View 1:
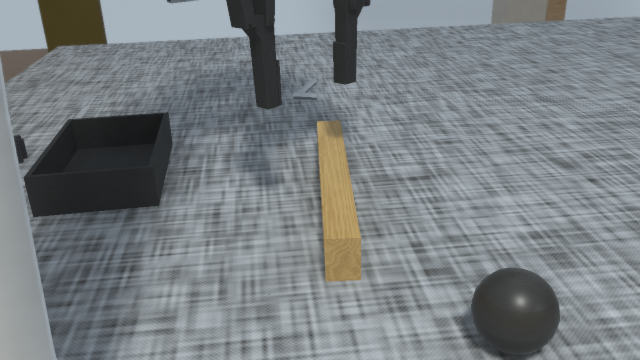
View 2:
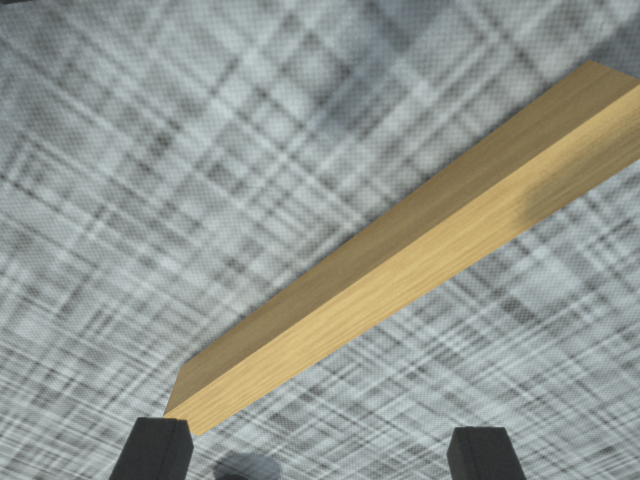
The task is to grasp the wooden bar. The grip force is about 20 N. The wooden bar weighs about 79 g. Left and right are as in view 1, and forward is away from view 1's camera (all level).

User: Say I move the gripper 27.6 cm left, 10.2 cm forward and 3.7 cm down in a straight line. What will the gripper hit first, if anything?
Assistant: Nothing
